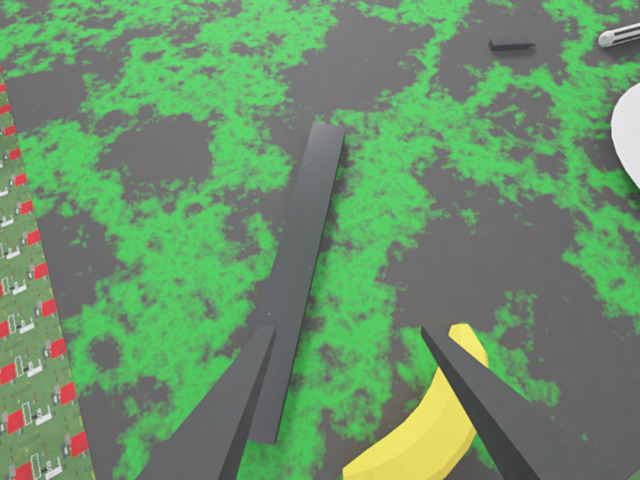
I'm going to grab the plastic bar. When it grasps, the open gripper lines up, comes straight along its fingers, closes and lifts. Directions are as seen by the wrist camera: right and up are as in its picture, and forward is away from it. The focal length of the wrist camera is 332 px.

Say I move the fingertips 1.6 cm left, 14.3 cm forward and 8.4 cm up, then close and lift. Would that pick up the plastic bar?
Yes

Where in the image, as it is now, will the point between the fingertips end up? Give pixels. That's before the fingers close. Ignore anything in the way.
[315, 187]

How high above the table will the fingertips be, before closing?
0.9 cm

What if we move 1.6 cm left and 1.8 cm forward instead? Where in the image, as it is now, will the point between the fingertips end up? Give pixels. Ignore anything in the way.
[311, 320]

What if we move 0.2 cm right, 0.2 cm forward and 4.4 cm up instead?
[351, 228]

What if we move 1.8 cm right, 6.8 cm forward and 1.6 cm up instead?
[367, 276]

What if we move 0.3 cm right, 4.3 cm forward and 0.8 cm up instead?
[348, 294]
